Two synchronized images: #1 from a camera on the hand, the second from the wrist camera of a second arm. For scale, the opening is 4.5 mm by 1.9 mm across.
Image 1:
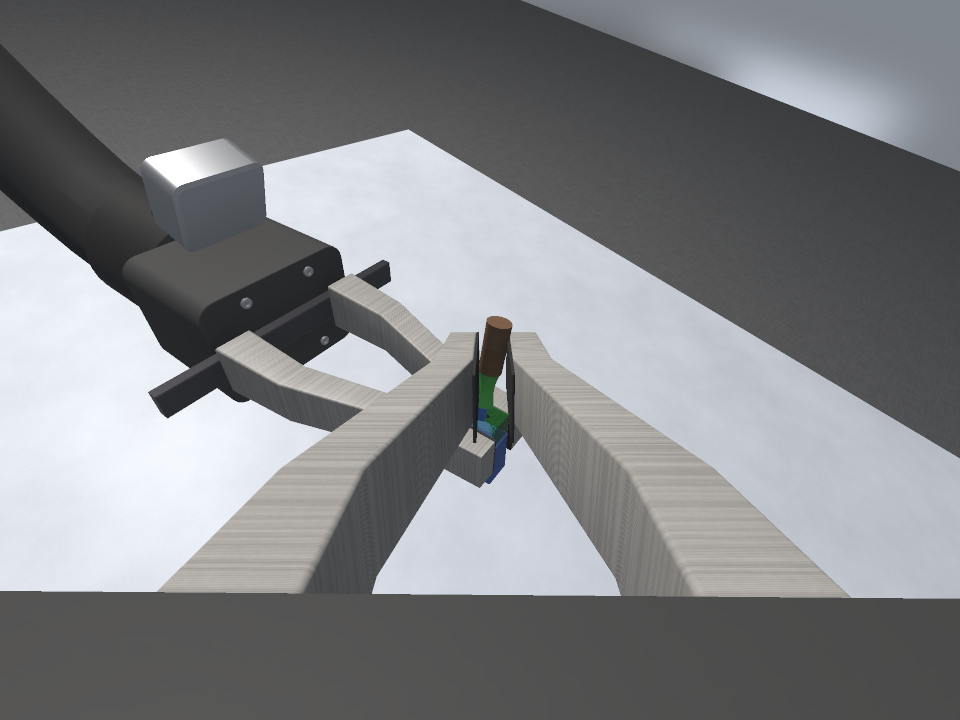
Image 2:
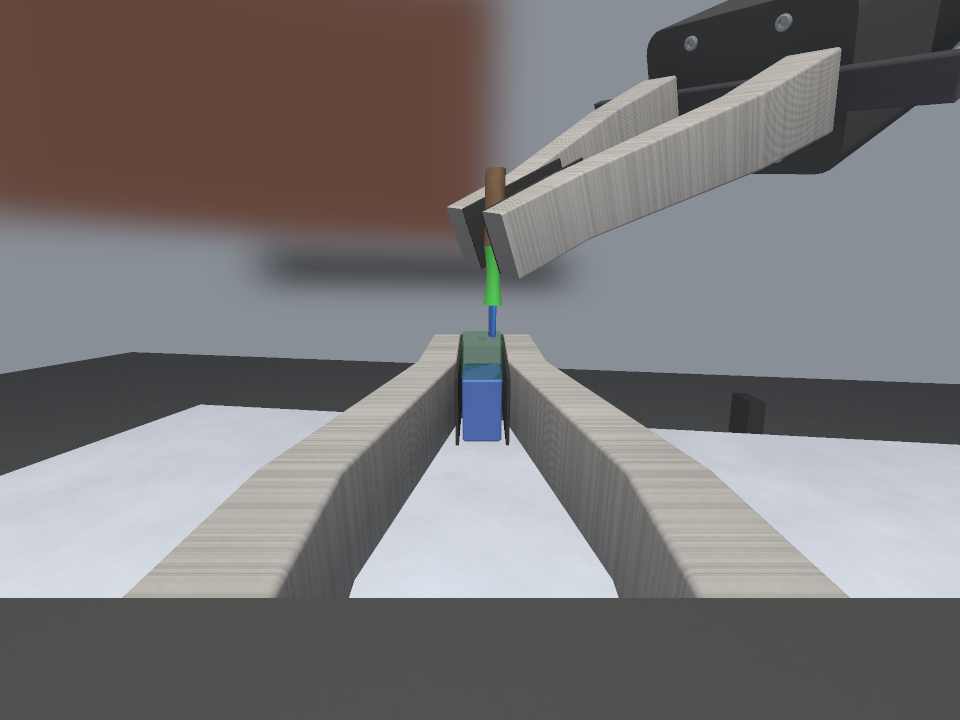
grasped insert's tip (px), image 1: [480, 419]
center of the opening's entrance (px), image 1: [484, 414]
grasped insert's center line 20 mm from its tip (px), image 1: [487, 384]
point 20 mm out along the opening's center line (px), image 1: [485, 376]
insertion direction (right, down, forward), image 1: [-0.02, 0.76, 0.66]
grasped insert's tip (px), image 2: [491, 336]
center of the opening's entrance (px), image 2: [482, 338]
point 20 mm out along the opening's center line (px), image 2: [482, 272]
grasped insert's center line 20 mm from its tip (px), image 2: [493, 270]
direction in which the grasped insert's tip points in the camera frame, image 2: [-0.02, 0.98, 0.21]
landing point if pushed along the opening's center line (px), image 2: [491, 337]
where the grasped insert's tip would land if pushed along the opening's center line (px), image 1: [480, 420]

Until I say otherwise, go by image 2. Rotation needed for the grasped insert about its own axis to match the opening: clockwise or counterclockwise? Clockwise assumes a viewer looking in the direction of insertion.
clockwise

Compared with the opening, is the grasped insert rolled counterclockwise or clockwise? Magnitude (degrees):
21 deg counterclockwise

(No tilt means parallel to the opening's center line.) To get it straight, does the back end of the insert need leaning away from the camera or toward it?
Toward the camera

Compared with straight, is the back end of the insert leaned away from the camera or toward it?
Away from the camera

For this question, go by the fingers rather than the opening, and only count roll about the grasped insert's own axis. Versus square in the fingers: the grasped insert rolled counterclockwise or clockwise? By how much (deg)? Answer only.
14 deg clockwise

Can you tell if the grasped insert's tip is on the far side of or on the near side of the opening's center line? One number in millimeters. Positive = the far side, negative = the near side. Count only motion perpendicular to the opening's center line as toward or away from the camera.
0

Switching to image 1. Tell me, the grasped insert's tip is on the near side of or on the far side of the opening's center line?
near side

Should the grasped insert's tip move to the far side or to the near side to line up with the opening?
far side
